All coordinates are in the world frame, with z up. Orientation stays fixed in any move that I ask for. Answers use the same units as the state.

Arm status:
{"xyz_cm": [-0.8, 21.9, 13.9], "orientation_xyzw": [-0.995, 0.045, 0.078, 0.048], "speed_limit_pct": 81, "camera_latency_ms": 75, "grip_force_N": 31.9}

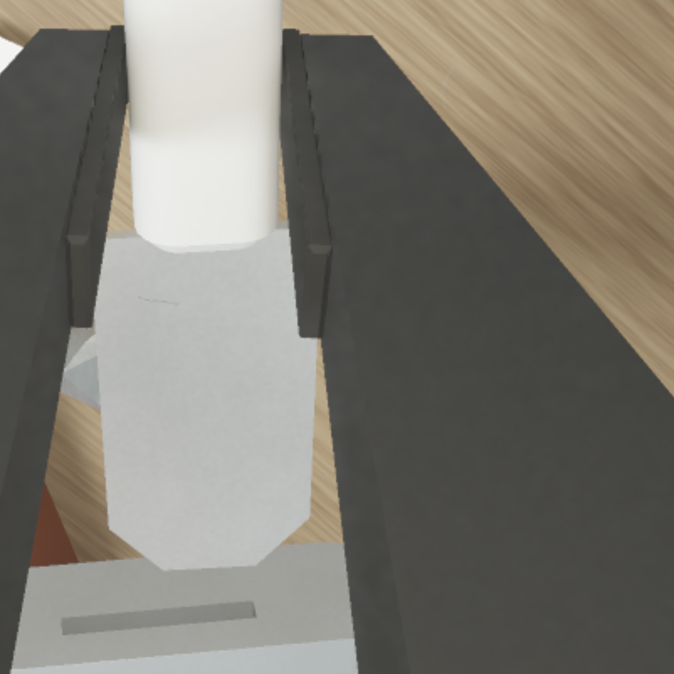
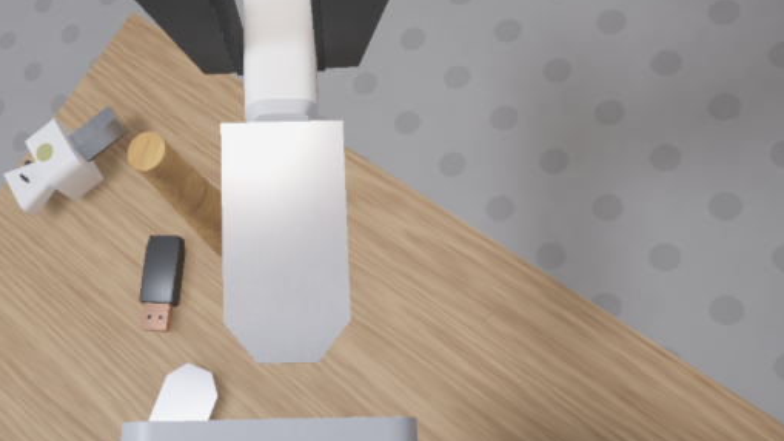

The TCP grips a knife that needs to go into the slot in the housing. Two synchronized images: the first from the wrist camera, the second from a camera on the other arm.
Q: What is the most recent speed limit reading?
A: 81%
